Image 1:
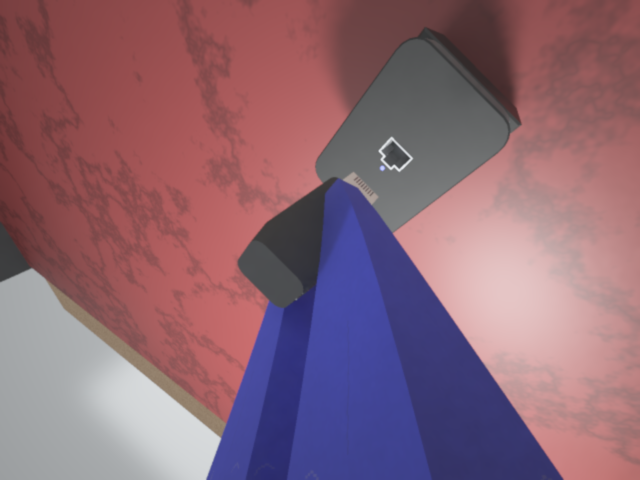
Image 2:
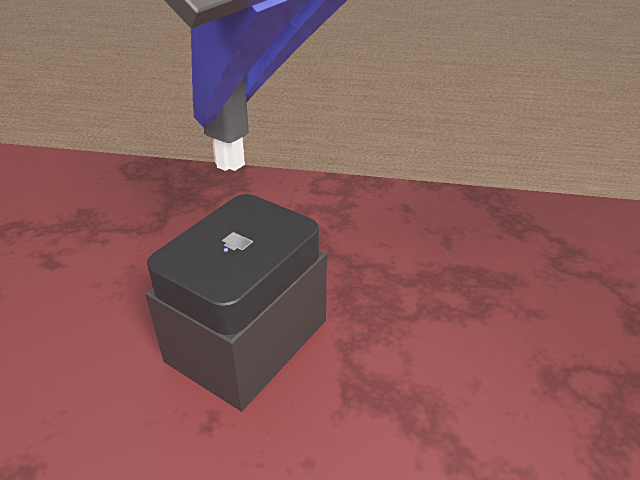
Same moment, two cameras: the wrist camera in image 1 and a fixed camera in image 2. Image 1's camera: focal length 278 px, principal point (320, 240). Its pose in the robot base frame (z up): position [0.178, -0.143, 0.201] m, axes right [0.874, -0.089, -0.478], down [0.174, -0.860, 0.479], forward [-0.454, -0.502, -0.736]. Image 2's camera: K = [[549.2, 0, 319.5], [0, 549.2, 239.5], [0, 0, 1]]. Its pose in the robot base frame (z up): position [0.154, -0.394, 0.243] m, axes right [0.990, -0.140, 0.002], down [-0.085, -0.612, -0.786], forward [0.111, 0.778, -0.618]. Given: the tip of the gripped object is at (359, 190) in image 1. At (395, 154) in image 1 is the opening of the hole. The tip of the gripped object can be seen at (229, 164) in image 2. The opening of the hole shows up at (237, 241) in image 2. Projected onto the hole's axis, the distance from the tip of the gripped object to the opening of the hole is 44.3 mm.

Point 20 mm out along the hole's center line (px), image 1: (381, 167)
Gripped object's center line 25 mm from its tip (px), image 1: (326, 222)
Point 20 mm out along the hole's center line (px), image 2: (233, 208)
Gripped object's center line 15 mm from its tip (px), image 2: (226, 133)
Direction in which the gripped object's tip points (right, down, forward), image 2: [-0.01, 0.79, 0.61]
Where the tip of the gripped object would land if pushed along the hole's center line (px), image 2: (238, 242)
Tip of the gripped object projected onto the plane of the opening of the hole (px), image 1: (396, 156)

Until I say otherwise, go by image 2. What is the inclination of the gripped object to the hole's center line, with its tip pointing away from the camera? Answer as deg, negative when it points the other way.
-0.7

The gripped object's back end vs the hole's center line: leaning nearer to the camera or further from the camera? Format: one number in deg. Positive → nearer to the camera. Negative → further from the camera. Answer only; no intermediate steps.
-0.7

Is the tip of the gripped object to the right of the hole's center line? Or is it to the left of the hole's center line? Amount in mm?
0 mm

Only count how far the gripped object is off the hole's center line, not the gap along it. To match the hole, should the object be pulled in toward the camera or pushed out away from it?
Pushed out
